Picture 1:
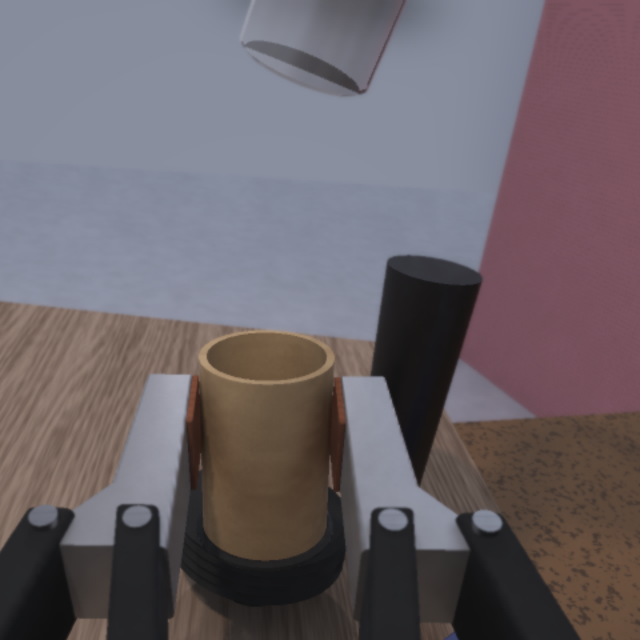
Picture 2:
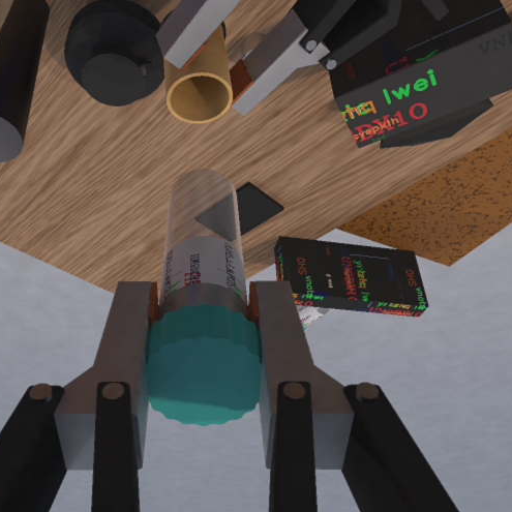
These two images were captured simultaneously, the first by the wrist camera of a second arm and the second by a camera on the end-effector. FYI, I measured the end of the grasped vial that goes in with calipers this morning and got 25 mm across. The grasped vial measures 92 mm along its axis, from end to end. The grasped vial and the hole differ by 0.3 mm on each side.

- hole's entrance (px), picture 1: (266, 354)
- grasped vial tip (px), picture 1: (302, 67)
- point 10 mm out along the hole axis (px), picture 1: (267, 310)
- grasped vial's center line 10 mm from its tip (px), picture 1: (323, 12)
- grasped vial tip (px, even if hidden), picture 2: (203, 197)
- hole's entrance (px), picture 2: (199, 99)
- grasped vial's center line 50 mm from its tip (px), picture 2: (203, 278)
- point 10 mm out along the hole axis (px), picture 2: (201, 115)
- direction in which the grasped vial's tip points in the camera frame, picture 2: [0.00, -0.58, 0.82]
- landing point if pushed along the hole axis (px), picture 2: (192, 90)
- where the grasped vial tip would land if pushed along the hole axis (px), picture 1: (294, 357)

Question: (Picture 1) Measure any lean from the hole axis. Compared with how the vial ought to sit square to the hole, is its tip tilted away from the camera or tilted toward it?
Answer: Away from the camera

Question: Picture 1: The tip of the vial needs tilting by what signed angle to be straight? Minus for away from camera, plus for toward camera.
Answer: +13.5°

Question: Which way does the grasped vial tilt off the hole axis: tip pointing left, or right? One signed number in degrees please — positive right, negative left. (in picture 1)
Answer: -19.6

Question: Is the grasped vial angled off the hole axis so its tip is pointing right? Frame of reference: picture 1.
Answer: no

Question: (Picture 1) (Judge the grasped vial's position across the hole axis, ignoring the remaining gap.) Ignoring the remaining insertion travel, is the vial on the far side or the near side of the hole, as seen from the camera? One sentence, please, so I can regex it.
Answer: It is on the near side.

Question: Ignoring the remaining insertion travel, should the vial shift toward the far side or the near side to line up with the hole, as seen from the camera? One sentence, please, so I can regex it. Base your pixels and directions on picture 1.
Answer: It should shift toward the far side.

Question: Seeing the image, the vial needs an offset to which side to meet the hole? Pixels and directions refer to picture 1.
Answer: The left

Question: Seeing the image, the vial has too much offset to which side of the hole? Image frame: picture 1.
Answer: The right
